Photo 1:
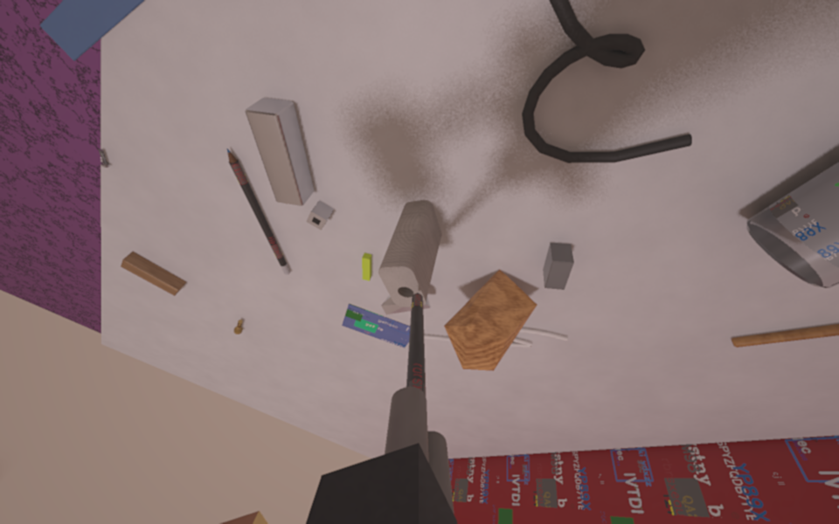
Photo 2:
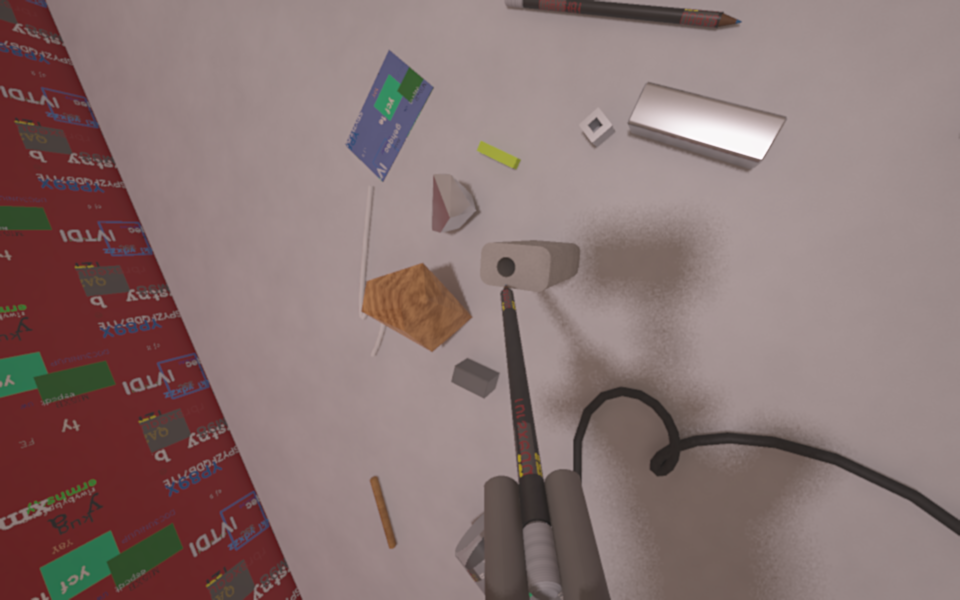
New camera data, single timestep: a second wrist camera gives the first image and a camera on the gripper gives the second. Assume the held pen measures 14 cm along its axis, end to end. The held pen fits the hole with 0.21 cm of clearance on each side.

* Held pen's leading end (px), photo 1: (417, 292)
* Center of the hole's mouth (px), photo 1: (405, 292)
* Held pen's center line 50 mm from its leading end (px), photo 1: (416, 327)
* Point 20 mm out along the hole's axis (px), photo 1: (398, 316)
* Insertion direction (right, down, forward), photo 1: [0.20, -0.71, 0.68]
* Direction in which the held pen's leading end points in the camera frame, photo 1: [0.00, -0.25, 0.97]
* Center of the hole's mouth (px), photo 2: (505, 267)
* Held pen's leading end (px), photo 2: (505, 284)
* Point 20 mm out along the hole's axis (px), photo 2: (490, 270)
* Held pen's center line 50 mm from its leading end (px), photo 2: (512, 340)
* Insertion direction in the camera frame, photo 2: [0.46, -0.16, 0.88]
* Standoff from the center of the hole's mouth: 2.1 mm
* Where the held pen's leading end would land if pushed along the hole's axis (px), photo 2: (507, 284)
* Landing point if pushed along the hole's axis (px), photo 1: (418, 290)

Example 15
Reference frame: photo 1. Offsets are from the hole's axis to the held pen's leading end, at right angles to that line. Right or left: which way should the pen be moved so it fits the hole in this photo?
left

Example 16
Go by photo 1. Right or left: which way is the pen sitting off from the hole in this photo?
right

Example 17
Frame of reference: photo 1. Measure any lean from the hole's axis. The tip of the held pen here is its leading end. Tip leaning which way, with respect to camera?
Away from the camera.

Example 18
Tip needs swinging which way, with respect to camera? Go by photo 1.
Toward the camera.

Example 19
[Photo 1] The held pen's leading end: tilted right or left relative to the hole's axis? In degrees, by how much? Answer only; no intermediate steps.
Left, 4°

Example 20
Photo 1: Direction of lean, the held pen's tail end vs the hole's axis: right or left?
Right

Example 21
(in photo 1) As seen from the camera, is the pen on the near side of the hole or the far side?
near

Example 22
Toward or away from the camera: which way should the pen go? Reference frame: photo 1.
Away from the camera

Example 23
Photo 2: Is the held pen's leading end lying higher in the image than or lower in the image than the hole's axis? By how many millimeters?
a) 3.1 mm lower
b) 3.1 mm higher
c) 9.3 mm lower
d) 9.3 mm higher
c

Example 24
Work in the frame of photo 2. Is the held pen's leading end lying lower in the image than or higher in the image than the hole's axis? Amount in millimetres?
Lower, 9.3 mm
